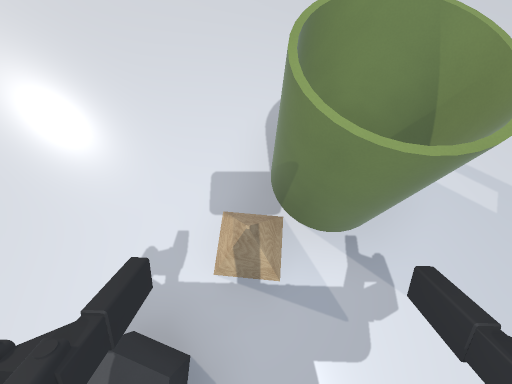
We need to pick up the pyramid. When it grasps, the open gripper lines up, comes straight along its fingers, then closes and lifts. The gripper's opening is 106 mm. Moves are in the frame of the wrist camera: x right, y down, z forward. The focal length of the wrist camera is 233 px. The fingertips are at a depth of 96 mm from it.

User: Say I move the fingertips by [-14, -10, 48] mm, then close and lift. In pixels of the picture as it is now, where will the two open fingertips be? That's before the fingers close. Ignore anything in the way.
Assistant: [162, 230] and [335, 235]

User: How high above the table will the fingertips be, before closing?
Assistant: 21 mm

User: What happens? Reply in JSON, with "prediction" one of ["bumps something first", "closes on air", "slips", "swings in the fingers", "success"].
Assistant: {"prediction": "success"}

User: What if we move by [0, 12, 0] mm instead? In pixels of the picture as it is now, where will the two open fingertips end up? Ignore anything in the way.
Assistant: [151, 301] and [409, 309]

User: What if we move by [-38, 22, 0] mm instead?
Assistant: [59, 327] and [316, 336]
